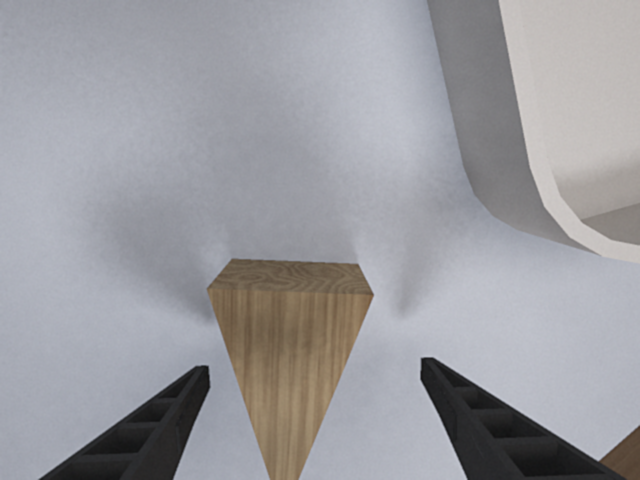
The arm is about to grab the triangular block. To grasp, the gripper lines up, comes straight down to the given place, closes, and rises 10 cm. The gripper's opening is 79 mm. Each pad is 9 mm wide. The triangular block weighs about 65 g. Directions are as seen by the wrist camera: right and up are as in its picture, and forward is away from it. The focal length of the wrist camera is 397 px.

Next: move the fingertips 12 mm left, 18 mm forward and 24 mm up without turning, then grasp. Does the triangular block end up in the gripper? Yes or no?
Yes

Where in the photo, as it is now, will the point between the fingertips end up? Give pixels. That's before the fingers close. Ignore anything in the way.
[286, 300]

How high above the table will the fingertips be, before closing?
11 mm

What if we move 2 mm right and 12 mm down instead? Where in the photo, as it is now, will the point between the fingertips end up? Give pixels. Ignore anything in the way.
[321, 404]
